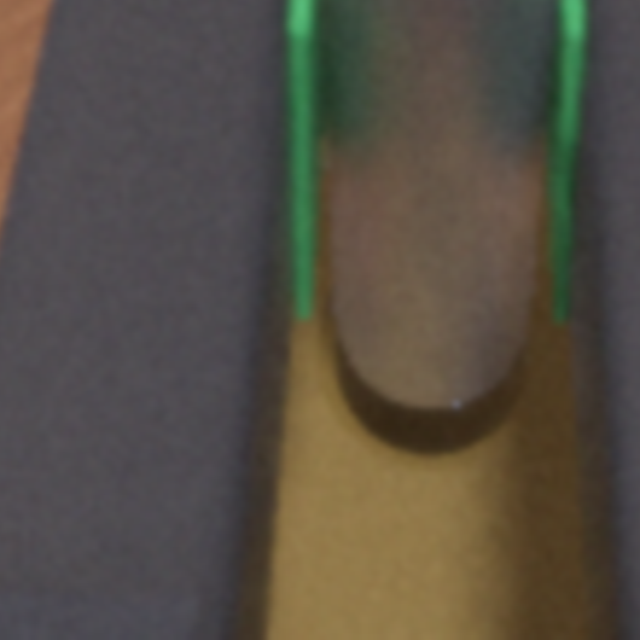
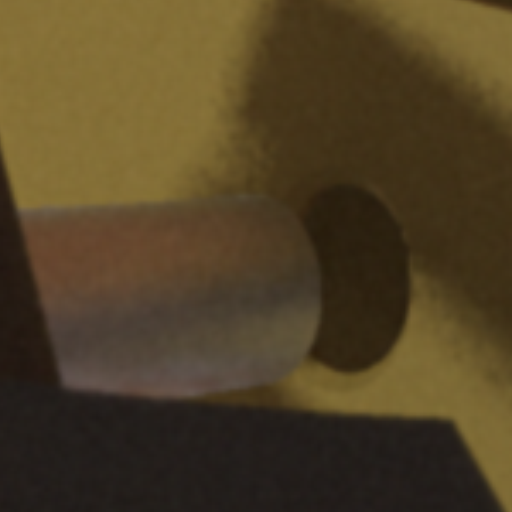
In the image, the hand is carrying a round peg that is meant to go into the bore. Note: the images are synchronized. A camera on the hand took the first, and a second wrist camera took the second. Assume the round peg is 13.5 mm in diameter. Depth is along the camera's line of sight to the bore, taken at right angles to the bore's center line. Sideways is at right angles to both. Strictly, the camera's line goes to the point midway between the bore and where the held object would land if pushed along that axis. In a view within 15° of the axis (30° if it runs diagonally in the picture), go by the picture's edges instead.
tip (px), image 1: (432, 305)
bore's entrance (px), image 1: (430, 345)
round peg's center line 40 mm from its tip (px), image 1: (436, 30)
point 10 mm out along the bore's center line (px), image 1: (431, 289)
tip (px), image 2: (257, 289)
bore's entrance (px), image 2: (333, 280)
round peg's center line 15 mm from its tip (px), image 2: (76, 308)
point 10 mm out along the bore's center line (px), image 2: (225, 293)
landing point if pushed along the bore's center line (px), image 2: (333, 279)
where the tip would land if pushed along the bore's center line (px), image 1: (431, 345)

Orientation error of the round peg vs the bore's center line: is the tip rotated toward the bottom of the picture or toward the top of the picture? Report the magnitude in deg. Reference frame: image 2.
0°

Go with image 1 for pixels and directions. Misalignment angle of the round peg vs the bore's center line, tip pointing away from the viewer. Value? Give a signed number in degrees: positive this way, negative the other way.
0

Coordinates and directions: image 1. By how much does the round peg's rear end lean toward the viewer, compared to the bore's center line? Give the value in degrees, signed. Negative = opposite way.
0

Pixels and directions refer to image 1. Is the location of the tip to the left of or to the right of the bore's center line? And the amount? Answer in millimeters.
right, 0.1 mm
